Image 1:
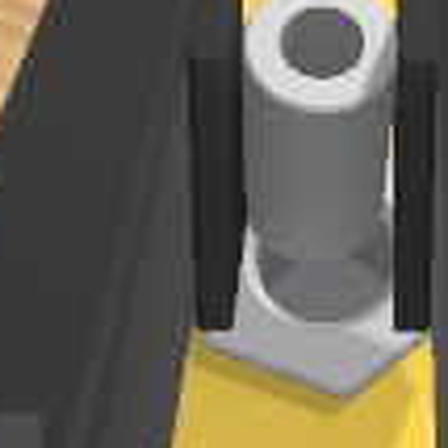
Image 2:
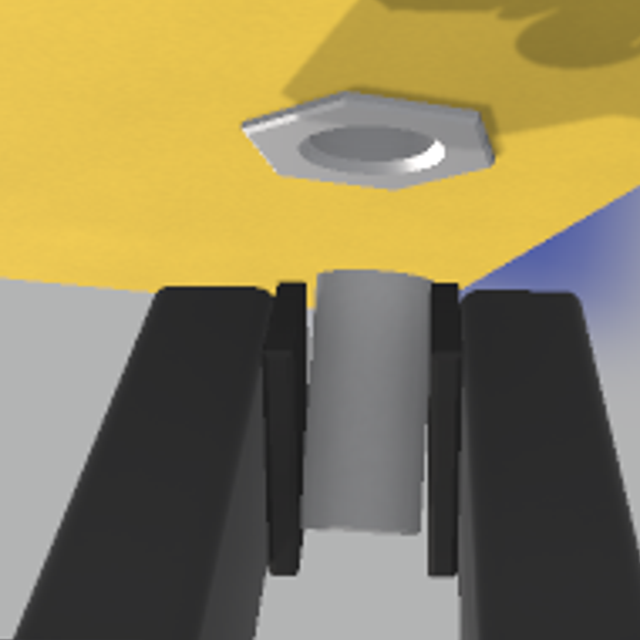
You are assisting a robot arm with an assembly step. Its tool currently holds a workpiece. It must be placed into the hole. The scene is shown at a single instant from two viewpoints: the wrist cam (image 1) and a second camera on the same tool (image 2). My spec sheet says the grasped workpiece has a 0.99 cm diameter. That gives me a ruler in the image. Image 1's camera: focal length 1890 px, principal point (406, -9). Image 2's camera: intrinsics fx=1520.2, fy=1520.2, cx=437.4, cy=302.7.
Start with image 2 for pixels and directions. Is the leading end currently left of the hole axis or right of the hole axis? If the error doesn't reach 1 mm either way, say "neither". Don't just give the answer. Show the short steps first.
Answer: Leading end at (375, 280), hole at (371, 151)
Gap along the axis ≈ 11.5 mm
Pushed straight in, it lands at (378, 149)
Its miss has a component of 6.5 px right
Scale that way ≈ 11.72 px/mm
Offset = 6.5 / 11.72 = 0.6 mm
Answer: neither

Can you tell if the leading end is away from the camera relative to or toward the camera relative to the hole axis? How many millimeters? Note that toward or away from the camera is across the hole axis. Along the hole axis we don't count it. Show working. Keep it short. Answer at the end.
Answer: Image 2: leading end at (375, 280), hole at (371, 151)
Image 1: leading end at (313, 199), hole at (325, 251)
Let g be the gap along the axis, d the offset away from image 2's camera, and s the offset to the right in image 2
s ≈ 0.6 mm
In image 2 it looks 10.7 mm out along the axis: 0.94 g + 0.33 d = 10.7
In image 1 it looks 3.7 mm out along the axis: 0.36 g + 0.93 d + 0.1 s = 3.7
Solving: g = 11.6 mm, d = -0.6 mm
Answer: toward, 0.6 mm

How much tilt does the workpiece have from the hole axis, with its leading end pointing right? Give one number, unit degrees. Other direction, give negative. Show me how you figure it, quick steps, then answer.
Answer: Leading end at (375, 280)
20 mm back along its center line: (360, 521)
If it were straight, that would be at (371, 521)
The difference has a component of 11.0 px left
At about 12.36 px/mm, that's 11.0 / 12.36 = 0.9 mm
Its tail end leans asin(0.9 / 20) = 3° that way, so its leading end points right
Answer: +3

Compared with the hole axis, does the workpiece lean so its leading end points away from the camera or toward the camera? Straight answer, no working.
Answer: toward

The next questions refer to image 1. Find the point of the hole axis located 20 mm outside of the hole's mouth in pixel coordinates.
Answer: (319, 142)

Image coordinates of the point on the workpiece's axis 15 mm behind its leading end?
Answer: (319, 90)

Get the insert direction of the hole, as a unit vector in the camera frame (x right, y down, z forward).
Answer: [-0.02, 0.49, 0.87]

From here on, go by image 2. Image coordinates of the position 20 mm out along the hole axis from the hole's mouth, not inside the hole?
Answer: (367, 381)

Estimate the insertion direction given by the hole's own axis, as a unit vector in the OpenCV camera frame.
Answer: [0.01, -0.97, 0.23]

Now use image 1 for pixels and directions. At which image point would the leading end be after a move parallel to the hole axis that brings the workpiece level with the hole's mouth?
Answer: (317, 258)

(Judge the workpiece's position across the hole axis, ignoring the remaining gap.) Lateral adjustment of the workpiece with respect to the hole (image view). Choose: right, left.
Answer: Right

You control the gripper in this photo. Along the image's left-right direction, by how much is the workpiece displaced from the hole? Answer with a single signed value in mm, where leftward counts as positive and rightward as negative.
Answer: +0.6 mm
